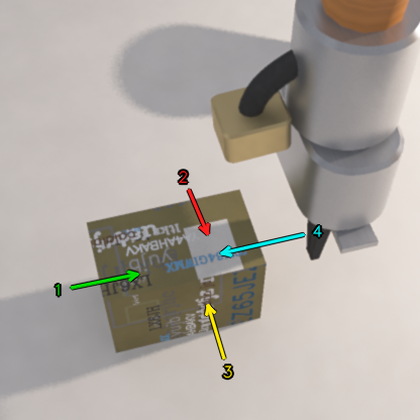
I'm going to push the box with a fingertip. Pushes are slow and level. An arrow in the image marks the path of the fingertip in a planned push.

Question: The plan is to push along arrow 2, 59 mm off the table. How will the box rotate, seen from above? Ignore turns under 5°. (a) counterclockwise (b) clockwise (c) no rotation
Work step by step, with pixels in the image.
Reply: The push goes from (189, 190) to (207, 233).
In the image, it goes mostly down.
The center of mass is at (177, 272). Projected to the push's height, it's at (175, 256).
The push's line passes right of the center of mass.
Pushing down, right of the center of mass, turns it clockwise.
Answer: b
